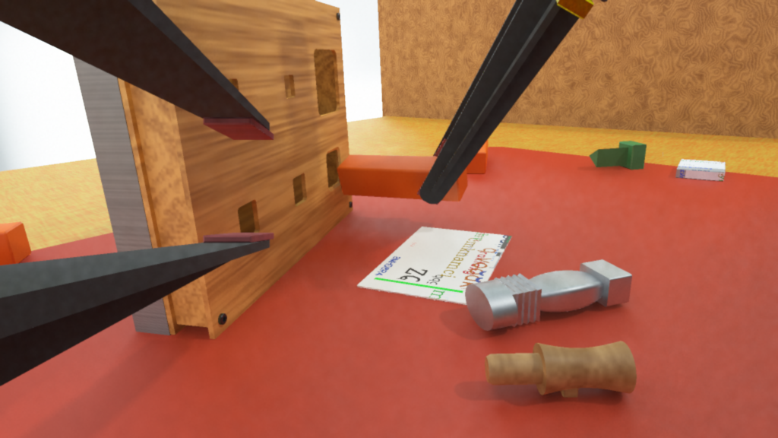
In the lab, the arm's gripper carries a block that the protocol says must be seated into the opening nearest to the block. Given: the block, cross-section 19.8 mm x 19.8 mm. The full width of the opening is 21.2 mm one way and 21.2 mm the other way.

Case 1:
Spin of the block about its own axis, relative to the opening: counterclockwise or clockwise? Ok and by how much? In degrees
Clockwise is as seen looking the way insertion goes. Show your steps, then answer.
Across its leading end, its midline runs from [343, 161] to [349, 187]
Matched to the opening, that would run from [344, 160] to [347, 188]
So it's rolled about 16° counterclockwise
Final answer: counterclockwise, 16°

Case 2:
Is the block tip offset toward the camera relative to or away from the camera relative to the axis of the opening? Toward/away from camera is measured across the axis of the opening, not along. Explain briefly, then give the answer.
Leading end at [346, 174], opening at [334, 168]
Gap along the axis ≈ 3.8 mm
Pushed straight in, it lands at [340, 174]
Its miss has a component of 6.1 px away from the camera
Scale that way ≈ 0.55 px/mm
Offset = 6.1 / 0.55 = 11.1 mm
Final answer: away

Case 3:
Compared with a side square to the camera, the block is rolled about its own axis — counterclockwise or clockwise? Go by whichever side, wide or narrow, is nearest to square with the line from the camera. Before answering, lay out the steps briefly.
Across its leading end, its midline runs from [343, 161] to [349, 187]
Square to the camera, that would run from [346, 160] to [345, 188]
So it's rolled about 29° counterclockwise
Final answer: counterclockwise

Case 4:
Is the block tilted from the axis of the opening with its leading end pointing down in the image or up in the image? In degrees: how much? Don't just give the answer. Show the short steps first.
Leading end at [346, 174]
50 mm back along its center line: [420, 177]
If it were straight, that would be at [423, 175]
The difference has a component of 1.6 px down in the image
At about 1.66 px/mm, that's 1.6 / 1.66 = 1.0 mm
Its tail end leans asin(1.0 / 50) = 1° that way, so its leading end points up in the image
Final answer: up, 1°

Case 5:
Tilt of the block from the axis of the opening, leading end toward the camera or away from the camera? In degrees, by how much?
away, 9°

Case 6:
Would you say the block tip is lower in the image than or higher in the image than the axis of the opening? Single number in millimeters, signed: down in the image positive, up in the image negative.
+3.6

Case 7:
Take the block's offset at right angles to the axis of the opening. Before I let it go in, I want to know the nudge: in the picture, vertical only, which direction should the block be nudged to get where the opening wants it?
Up
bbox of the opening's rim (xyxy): [326, 148, 341, 189]
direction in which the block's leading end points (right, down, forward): [-0.92, -0.07, 0.39]
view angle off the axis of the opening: 69°
